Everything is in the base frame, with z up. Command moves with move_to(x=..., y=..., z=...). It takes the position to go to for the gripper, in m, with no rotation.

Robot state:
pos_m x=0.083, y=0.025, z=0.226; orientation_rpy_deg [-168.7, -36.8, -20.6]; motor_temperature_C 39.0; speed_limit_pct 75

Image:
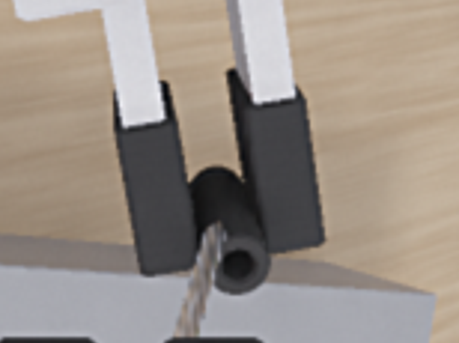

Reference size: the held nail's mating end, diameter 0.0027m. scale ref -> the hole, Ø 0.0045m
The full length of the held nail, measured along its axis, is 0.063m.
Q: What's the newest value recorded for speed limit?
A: 75%
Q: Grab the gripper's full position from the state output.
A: x=0.083, y=0.025, z=0.226
